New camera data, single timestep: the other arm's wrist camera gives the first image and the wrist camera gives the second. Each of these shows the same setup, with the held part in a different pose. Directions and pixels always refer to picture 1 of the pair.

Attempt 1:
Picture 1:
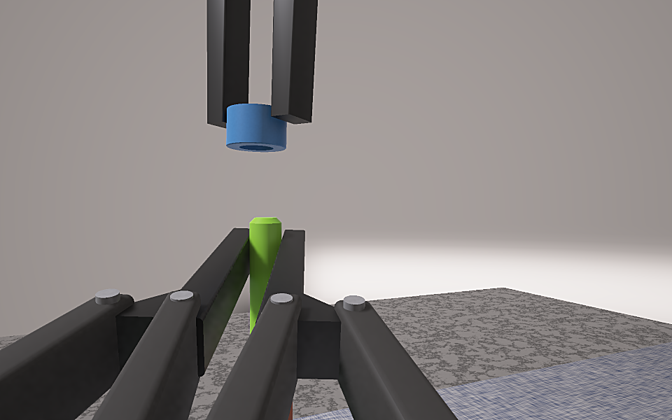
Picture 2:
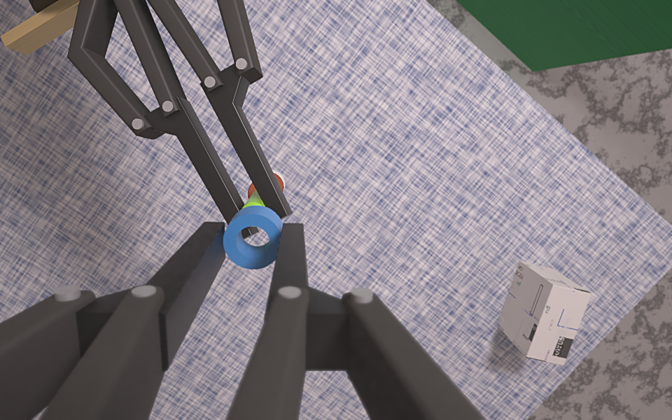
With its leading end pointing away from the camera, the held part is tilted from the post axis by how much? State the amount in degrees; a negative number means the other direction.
-2
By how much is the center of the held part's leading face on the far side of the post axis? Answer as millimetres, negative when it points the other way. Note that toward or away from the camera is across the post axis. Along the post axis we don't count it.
3
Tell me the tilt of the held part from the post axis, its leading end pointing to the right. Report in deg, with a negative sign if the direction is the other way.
-1

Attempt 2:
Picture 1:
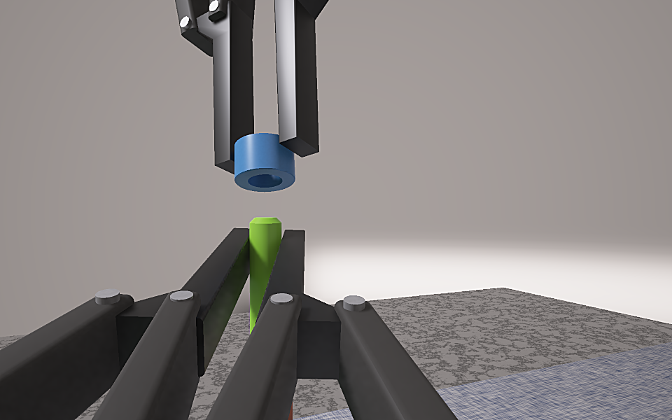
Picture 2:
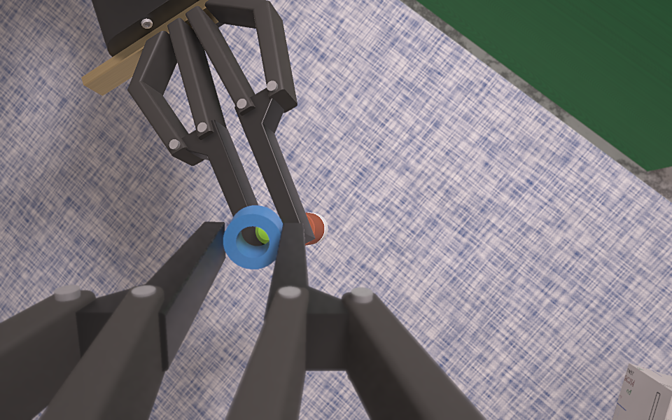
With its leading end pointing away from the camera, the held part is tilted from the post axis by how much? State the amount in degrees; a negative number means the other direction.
-20
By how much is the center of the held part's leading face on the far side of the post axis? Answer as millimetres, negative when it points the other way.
0
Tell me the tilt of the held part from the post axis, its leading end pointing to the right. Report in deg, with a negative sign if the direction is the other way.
1
